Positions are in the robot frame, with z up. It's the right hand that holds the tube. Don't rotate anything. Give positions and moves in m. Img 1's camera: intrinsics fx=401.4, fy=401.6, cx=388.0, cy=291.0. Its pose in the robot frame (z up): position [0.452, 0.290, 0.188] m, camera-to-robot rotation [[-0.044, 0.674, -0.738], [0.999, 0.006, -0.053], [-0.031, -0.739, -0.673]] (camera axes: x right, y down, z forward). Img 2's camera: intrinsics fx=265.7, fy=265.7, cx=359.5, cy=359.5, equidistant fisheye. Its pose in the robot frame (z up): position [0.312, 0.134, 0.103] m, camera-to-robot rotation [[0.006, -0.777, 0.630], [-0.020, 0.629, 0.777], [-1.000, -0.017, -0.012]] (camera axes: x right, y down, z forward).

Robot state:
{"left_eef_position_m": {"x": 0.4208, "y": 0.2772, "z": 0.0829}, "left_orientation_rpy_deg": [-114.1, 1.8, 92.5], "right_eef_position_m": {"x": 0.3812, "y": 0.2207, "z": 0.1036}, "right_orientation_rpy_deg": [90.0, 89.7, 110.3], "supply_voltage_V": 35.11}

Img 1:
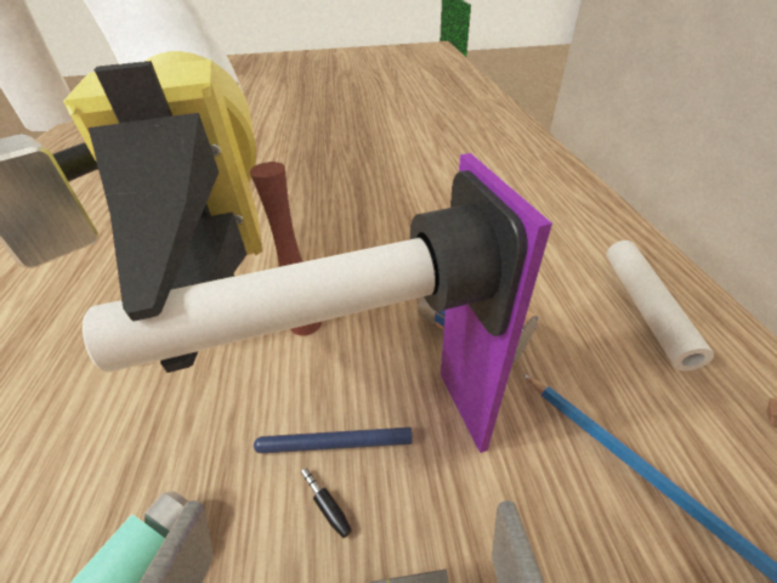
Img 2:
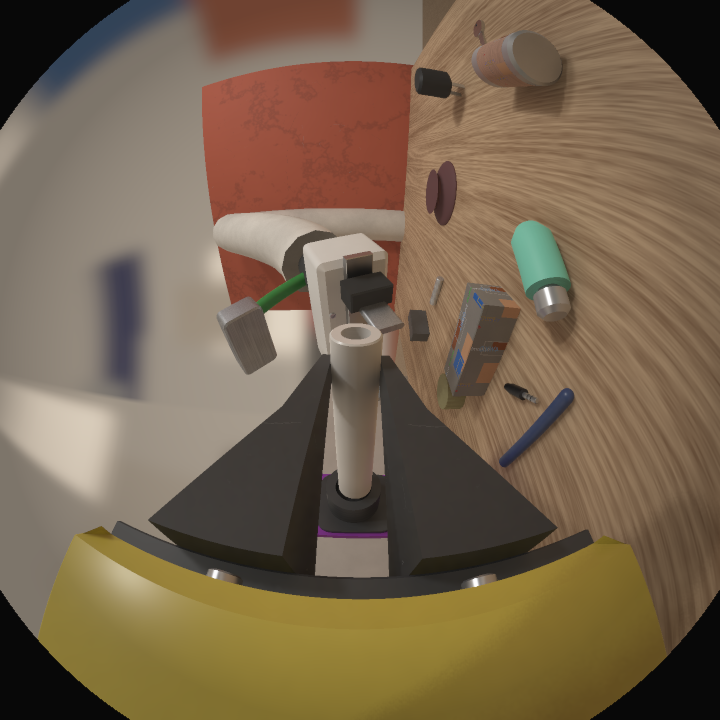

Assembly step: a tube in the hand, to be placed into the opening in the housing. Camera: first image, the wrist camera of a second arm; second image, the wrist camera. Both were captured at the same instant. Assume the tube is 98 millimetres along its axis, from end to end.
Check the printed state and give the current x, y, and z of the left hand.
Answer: {"x": 0.4208, "y": 0.2772, "z": 0.0829}
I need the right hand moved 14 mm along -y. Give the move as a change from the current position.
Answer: {"x": 0.0000, "y": -0.0140, "z": 0.0000}
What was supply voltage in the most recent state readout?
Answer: 35.11 V
